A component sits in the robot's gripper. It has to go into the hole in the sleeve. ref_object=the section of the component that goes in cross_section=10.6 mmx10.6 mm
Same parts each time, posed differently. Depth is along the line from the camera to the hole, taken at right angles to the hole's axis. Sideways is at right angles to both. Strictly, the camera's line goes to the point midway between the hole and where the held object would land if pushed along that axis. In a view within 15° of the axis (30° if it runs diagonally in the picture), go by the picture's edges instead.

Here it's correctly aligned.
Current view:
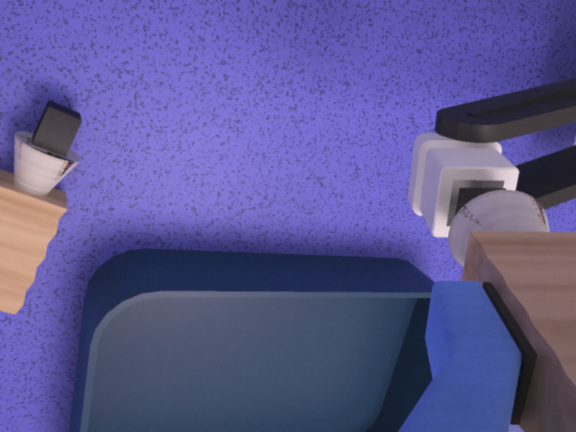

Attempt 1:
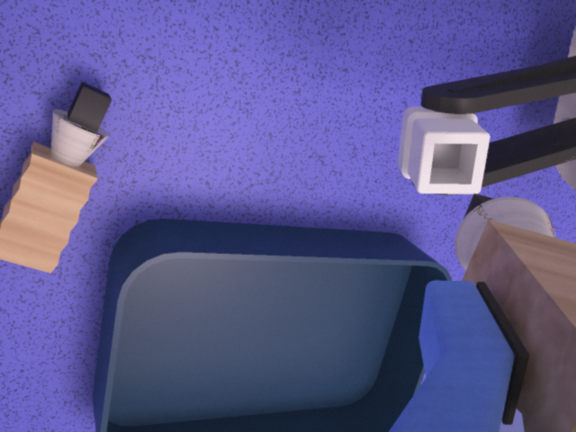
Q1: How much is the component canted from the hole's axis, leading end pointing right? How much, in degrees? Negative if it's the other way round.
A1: 3

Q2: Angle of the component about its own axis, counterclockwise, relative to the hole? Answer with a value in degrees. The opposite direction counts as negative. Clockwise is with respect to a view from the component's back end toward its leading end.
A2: -14
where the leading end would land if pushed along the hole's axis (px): (452, 175)

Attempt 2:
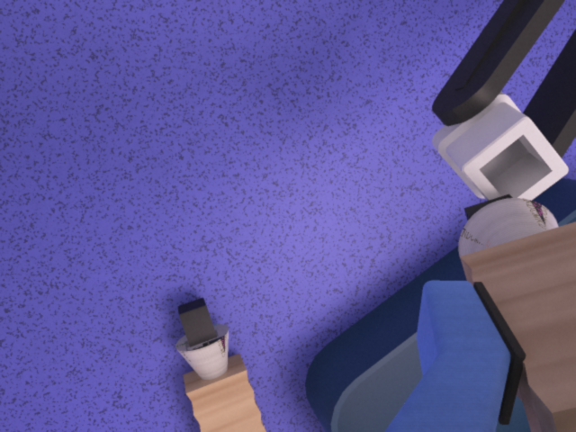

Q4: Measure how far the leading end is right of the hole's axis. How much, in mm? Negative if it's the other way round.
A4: -11.6

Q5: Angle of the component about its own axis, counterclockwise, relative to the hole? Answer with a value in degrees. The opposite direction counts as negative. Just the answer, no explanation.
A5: -23
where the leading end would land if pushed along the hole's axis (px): (489, 217)

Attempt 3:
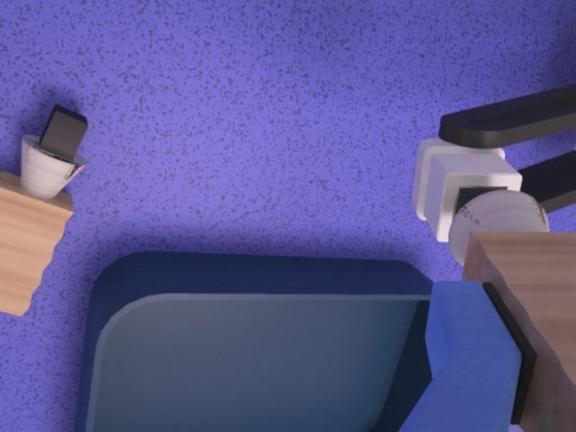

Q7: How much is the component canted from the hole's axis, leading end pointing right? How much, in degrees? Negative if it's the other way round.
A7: 0

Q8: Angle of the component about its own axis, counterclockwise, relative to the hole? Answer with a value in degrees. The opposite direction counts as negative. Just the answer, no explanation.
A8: 0
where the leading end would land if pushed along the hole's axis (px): (473, 202)
